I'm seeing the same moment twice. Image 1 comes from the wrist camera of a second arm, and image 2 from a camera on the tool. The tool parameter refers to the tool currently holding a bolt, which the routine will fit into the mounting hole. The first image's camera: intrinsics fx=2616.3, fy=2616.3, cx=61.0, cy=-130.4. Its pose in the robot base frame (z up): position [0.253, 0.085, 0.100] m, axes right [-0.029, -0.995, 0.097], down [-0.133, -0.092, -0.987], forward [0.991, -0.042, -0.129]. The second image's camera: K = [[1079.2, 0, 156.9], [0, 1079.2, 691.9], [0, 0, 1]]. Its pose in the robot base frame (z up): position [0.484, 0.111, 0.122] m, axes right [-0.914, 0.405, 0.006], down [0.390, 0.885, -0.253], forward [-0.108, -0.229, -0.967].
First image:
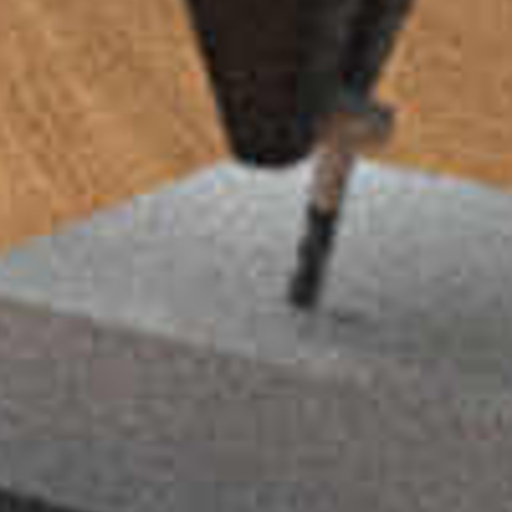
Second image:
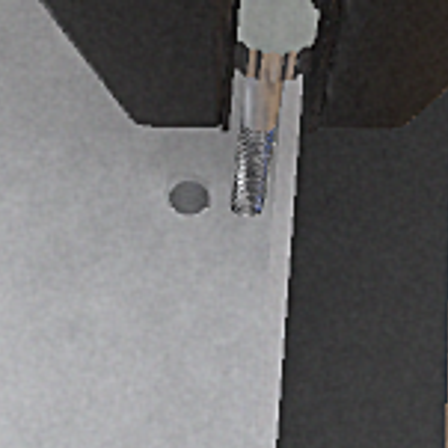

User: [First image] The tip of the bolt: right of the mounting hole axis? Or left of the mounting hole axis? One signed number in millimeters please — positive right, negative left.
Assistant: -4
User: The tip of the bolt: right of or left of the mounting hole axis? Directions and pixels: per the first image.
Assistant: left
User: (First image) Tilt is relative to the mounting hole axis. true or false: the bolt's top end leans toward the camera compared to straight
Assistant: true
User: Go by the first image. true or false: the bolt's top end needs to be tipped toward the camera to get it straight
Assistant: false
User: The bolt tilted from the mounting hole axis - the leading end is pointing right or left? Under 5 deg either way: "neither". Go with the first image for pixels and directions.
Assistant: left
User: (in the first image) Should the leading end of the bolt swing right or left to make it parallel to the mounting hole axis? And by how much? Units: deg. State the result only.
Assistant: right, 7 deg
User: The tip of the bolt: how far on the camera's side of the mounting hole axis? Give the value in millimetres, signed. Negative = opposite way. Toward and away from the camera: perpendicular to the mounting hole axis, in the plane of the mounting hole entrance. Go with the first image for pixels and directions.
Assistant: +4
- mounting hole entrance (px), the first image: [345, 316]
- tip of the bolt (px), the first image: [299, 305]
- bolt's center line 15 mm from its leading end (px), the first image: [344, 125]
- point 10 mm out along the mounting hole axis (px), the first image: [359, 194]
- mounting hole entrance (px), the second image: [189, 194]
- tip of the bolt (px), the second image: [246, 205]
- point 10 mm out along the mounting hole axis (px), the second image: [193, 107]
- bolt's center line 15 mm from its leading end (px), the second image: [270, 43]
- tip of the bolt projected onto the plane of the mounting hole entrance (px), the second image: [245, 218]
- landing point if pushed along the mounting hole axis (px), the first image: [297, 325]
